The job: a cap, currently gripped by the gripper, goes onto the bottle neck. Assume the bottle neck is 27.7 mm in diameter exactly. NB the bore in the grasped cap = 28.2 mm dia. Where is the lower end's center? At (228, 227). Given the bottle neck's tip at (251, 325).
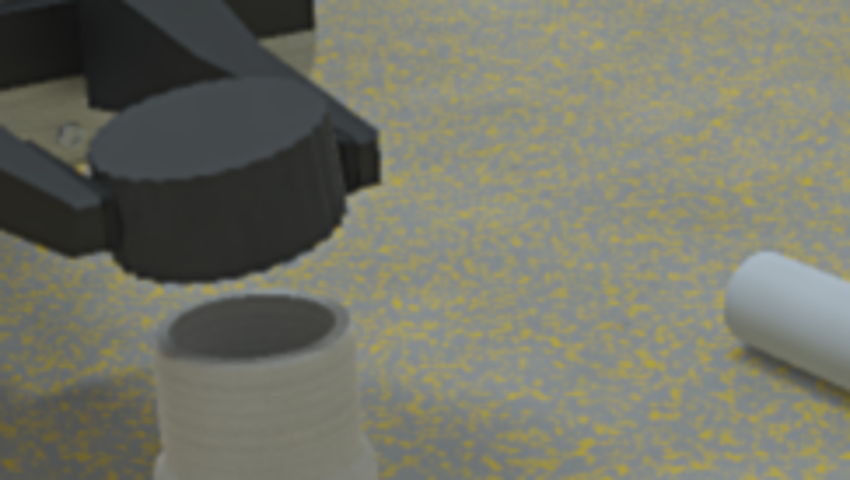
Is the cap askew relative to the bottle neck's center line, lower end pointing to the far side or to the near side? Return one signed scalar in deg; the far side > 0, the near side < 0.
5
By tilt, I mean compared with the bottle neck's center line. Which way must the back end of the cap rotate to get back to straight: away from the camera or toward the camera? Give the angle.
Away from the camera, 5°
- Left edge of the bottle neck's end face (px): (153, 333)
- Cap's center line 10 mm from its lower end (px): (213, 158)
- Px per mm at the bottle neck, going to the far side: 2.8
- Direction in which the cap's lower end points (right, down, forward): [0.12, 0.90, 0.41]
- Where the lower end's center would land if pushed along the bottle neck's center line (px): (237, 325)
